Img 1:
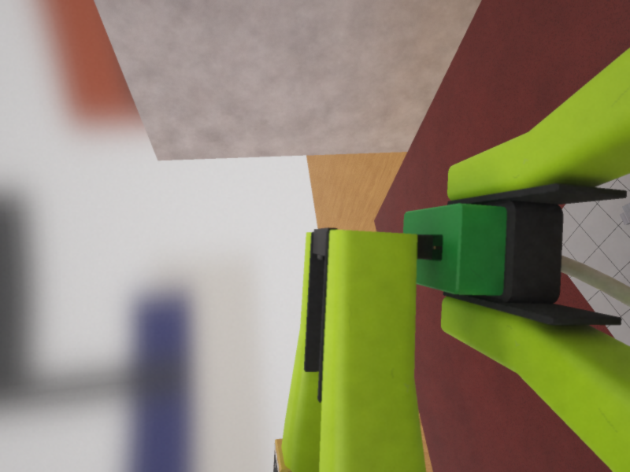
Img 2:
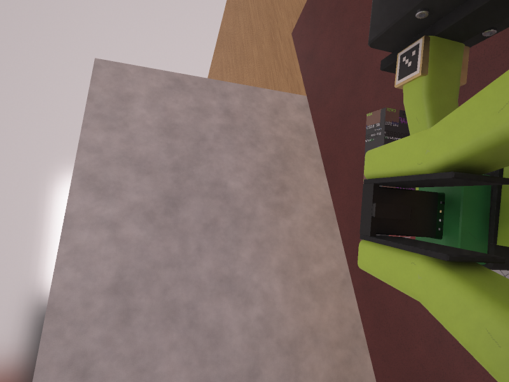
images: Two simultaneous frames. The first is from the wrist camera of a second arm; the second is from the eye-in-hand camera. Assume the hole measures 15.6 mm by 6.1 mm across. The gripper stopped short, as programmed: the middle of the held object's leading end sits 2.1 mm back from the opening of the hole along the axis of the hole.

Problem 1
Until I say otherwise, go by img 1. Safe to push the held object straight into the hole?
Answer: Yes. It's lined up and straight, so slide it straight in.
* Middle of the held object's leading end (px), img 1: (418, 246)
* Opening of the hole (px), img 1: (426, 247)
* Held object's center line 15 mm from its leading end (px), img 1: (358, 243)
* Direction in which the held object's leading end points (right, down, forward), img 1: [0.98, 0.05, 0.18]
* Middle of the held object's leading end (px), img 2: (431, 214)
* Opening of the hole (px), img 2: (436, 215)
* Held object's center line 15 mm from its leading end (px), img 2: (391, 211)
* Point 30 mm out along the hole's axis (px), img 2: (356, 209)
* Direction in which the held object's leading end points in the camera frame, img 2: [0.97, 0.09, 0.21]
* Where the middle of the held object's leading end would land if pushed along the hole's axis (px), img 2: (436, 215)
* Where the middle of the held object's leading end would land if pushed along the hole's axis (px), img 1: (426, 247)
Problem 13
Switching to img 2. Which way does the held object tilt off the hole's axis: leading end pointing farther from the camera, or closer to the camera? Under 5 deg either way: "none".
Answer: none
